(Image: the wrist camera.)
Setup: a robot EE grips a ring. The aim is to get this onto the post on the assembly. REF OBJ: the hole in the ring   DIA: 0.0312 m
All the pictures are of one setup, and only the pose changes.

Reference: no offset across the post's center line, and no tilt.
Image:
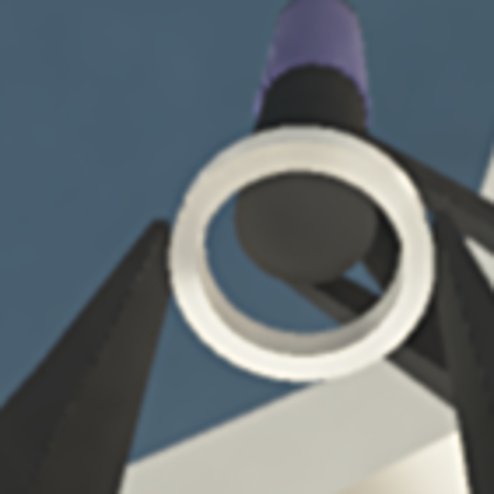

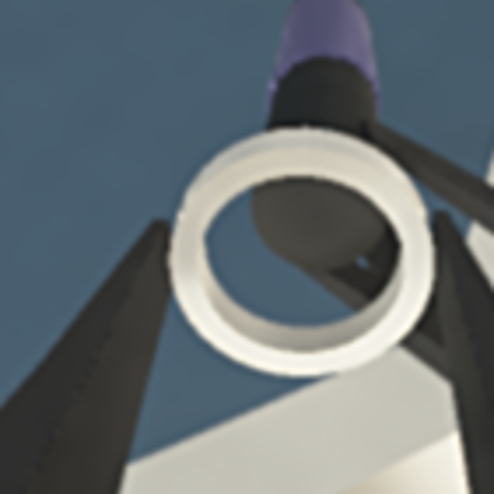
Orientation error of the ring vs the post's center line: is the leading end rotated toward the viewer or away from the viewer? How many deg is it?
toward, 5 deg

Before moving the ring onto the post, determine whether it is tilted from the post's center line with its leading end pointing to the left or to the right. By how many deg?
0 deg

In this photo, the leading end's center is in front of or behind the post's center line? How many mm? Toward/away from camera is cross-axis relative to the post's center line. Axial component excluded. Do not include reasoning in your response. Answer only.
behind, 0.4 mm

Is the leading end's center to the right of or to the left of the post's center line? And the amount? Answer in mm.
left, 2.5 mm
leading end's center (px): (302, 245)
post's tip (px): (320, 207)
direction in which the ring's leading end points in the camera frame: [0.01, -0.47, 0.88]
